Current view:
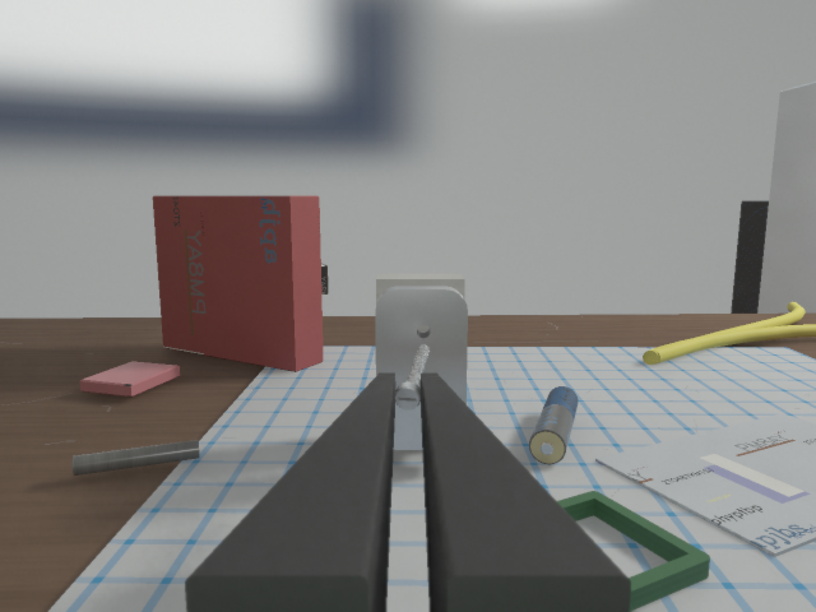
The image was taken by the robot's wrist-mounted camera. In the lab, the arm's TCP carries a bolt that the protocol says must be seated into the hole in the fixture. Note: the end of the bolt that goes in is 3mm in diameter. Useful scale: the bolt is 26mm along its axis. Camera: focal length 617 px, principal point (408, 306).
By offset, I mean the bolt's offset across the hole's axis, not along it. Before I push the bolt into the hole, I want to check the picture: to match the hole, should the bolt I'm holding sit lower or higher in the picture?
higher

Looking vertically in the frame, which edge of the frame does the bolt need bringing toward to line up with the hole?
The top edge

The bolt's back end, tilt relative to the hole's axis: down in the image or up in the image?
down
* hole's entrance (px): (423, 331)
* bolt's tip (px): (423, 349)
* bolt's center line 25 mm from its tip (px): (408, 396)
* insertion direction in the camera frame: [0.00, -0.18, 0.98]
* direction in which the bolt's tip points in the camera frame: [0.16, -0.34, 0.93]

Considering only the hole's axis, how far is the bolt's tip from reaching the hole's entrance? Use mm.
Unclear when looking along the axis: about 3 to 20 mm. A look from the side would settle it.
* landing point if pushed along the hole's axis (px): (422, 340)
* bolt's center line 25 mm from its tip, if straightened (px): (426, 378)
